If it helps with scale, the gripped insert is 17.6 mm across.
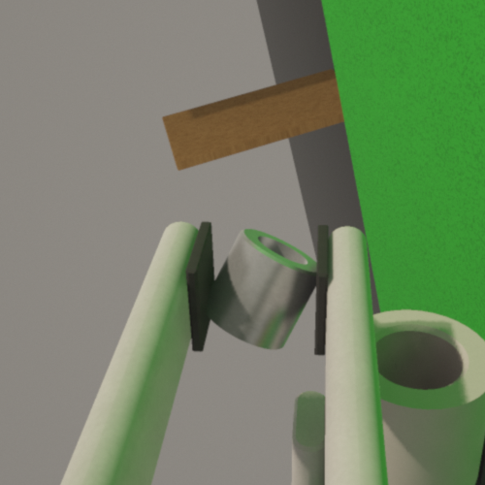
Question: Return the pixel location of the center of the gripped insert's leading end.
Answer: [244, 323]
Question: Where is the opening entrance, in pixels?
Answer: [417, 354]
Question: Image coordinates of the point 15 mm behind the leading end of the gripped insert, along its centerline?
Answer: [279, 256]
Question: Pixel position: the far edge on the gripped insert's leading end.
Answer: [244, 308]
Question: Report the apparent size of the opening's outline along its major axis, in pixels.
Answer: 93 px
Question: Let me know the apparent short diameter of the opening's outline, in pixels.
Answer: 57 px
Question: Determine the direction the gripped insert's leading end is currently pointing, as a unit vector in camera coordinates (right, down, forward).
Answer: [-0.46, 0.88, 0.12]
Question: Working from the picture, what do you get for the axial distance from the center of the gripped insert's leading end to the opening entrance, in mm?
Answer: 7 mm
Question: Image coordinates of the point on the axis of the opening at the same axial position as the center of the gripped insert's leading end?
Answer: [420, 326]
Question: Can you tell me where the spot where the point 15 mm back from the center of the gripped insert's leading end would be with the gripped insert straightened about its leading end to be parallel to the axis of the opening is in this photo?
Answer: [242, 256]
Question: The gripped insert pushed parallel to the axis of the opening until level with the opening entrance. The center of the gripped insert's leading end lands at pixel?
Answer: [244, 352]
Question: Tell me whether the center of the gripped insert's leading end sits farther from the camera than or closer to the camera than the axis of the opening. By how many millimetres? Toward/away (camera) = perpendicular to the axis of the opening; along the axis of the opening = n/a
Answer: closer, 2 mm
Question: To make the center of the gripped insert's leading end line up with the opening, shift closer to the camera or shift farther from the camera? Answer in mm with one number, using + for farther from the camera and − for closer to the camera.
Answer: 2
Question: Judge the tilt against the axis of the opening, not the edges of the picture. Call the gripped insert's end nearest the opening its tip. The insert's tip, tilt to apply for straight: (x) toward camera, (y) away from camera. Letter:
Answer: y
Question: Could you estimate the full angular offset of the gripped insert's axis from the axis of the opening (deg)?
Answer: 31.6°
